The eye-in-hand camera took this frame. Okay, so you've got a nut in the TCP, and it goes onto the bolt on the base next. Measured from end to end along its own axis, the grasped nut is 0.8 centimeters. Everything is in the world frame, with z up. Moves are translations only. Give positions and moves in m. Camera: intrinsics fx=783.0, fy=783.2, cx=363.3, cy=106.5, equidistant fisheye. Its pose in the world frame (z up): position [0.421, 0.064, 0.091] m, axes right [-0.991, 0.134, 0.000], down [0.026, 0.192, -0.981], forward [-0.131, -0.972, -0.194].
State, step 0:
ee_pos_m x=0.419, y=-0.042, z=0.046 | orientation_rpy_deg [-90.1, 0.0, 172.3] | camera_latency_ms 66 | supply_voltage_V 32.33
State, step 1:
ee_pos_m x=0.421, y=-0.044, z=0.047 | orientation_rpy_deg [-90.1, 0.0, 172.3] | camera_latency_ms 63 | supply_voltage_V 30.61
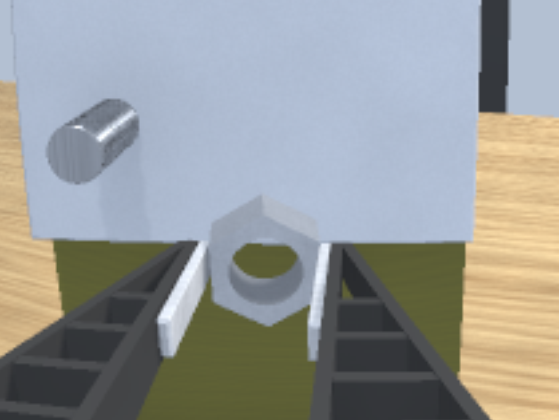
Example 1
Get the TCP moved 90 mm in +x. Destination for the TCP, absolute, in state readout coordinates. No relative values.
x=0.511, y=-0.044, z=0.047
